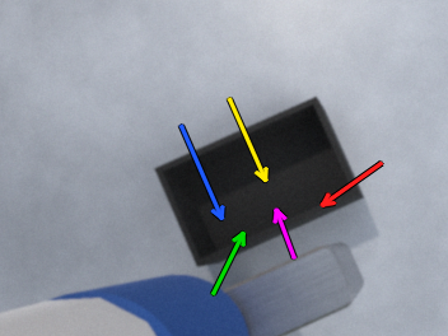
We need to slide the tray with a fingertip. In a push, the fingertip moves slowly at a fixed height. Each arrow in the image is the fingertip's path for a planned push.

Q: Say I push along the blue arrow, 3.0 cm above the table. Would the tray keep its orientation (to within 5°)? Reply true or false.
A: false
